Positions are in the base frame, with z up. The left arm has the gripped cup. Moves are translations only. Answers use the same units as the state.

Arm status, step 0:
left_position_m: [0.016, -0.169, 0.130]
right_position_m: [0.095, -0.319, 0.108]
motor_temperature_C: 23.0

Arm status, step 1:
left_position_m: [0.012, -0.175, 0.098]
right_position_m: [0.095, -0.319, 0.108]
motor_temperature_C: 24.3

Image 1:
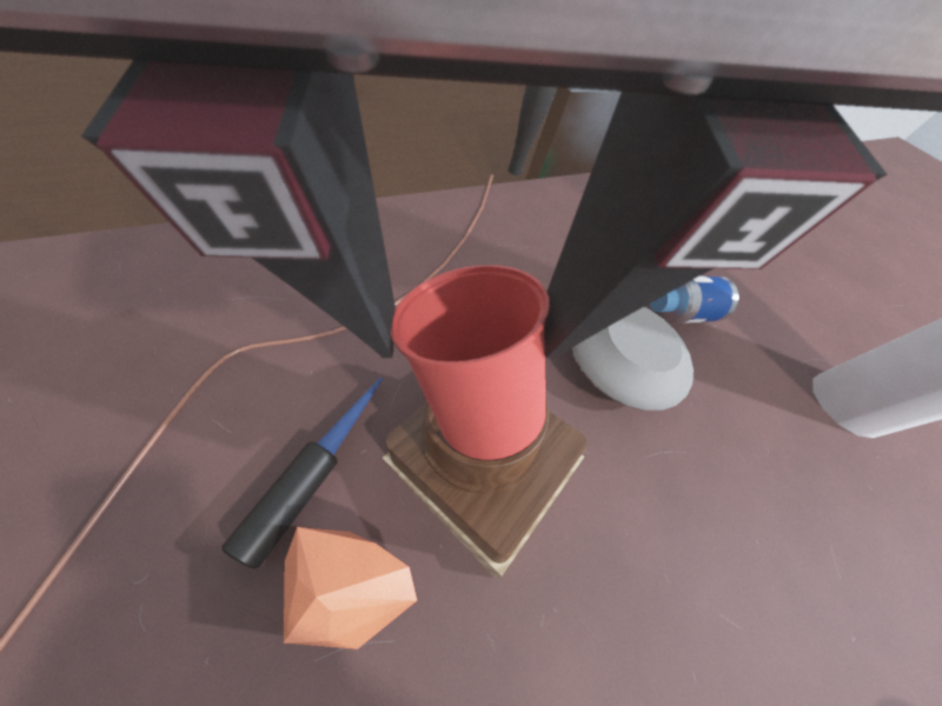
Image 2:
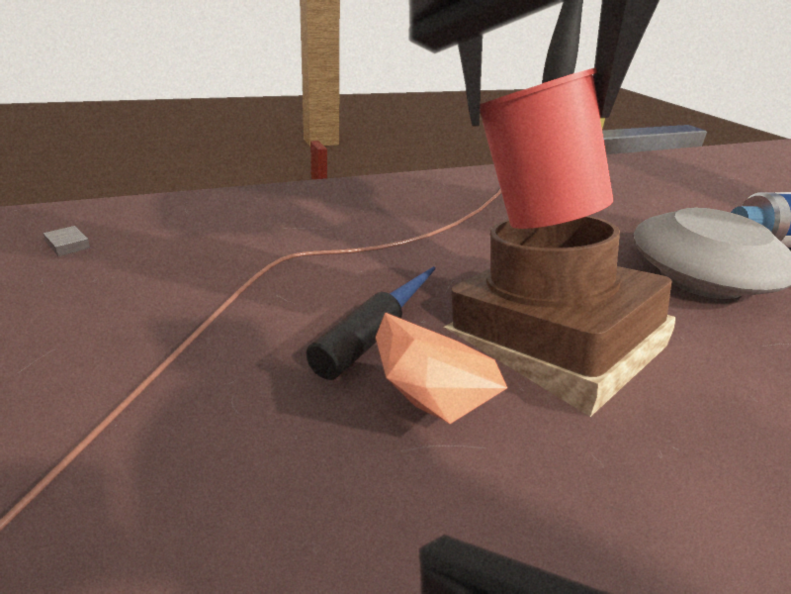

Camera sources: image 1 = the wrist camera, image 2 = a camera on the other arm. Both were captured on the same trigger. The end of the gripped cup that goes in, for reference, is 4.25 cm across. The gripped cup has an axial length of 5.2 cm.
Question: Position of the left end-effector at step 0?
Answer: [0.016, -0.169, 0.130]

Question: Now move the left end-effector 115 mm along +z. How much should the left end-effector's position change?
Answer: [0.000, 0.000, 0.115]
